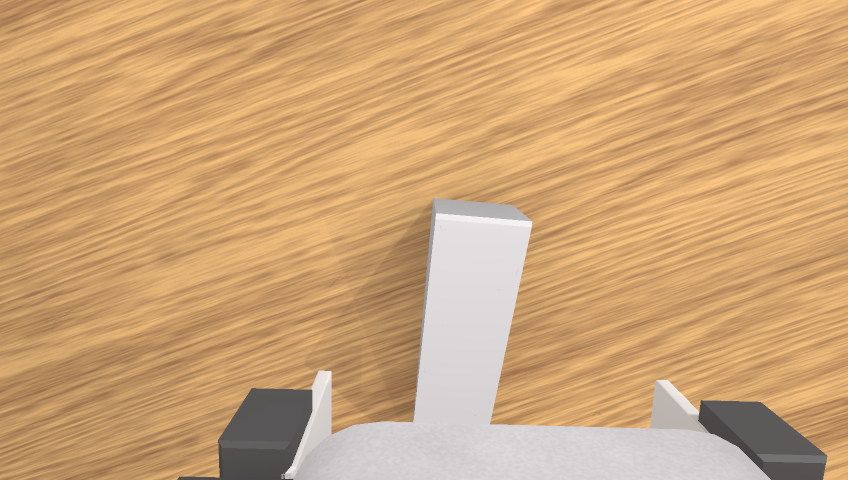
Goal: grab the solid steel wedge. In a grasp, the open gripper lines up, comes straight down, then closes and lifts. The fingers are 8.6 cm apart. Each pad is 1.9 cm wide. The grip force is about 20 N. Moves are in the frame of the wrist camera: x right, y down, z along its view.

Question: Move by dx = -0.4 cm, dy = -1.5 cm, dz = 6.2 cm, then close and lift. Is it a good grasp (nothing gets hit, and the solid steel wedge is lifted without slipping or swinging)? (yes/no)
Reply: yes

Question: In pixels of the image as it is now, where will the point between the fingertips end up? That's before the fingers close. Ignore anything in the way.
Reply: (461, 319)
